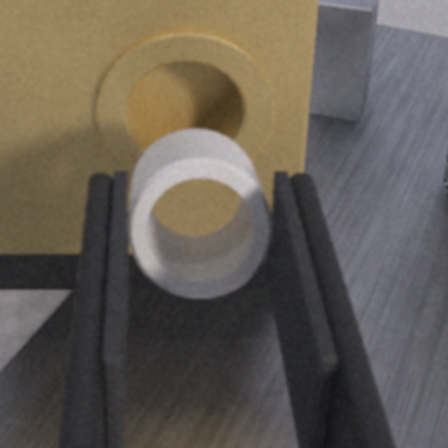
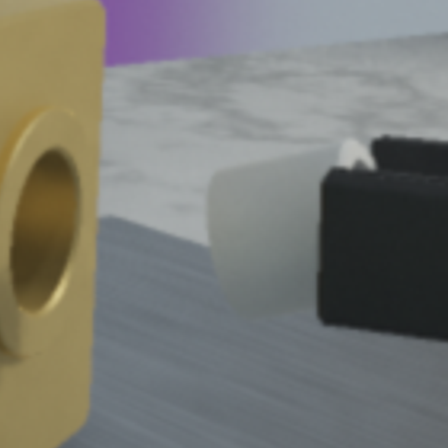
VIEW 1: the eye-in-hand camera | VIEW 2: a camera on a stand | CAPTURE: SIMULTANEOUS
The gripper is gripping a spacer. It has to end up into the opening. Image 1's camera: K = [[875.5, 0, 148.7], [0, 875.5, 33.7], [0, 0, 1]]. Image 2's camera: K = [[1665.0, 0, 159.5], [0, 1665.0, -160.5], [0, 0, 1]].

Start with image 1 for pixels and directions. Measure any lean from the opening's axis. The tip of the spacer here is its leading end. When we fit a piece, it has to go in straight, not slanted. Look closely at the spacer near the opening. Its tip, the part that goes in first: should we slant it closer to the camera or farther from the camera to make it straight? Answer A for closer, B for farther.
A

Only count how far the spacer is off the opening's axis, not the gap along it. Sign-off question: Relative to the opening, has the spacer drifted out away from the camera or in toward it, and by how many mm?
In toward the camera, 1.9 mm
